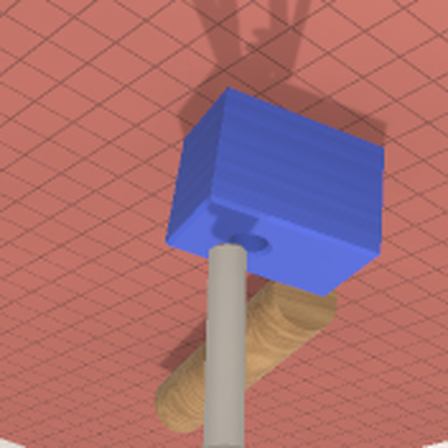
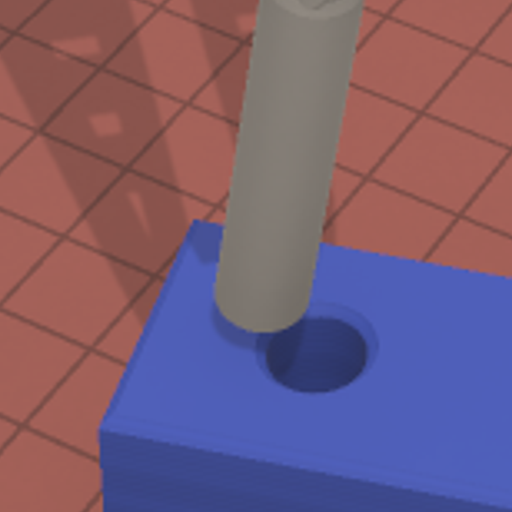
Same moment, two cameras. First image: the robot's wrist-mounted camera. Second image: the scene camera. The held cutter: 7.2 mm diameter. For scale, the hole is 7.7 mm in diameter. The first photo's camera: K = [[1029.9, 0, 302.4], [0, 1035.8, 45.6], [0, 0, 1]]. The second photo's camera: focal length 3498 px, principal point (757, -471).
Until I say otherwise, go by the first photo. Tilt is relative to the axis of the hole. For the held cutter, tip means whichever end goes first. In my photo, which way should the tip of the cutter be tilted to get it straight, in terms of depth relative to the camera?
Away from the camera
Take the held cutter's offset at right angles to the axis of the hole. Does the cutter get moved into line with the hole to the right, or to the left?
right
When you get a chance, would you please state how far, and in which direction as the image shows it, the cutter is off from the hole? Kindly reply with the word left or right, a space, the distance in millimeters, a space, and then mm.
left 3.9 mm
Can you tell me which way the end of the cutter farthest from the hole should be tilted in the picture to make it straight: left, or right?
Left
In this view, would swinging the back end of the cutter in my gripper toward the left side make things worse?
No
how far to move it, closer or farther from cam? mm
farther, 2.9 mm
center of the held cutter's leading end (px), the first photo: (227, 248)
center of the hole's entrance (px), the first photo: (248, 245)
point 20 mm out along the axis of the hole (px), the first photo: (236, 342)
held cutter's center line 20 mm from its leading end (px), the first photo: (225, 352)
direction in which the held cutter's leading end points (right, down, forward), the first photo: [-0.02, -0.85, 0.53]
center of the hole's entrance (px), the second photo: (316, 347)
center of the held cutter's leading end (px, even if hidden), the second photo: (261, 299)
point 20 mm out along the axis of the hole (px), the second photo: (313, 156)
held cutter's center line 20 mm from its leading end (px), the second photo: (289, 131)
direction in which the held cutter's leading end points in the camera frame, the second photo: [-0.19, 0.75, 0.63]
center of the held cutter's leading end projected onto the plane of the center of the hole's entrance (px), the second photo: (261, 324)
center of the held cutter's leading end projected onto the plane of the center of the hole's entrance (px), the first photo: (229, 235)
